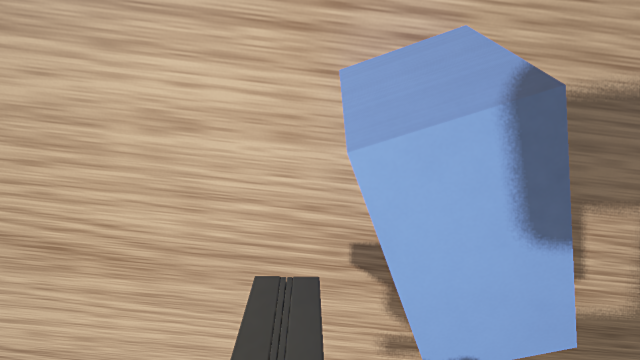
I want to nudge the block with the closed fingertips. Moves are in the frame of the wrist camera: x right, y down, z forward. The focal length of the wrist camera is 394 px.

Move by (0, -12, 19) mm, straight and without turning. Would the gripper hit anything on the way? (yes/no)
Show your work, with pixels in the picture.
Path of the gripper's tip: (287, 289) to (293, 235)
Height above the table: 38 mm to 16 mm
Nothing is in the way.
Answer: no

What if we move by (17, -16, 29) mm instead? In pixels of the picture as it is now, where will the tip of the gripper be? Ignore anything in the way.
(344, 219)

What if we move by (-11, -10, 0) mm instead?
(246, 254)

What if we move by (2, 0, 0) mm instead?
(297, 289)

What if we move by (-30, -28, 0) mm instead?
(175, 183)
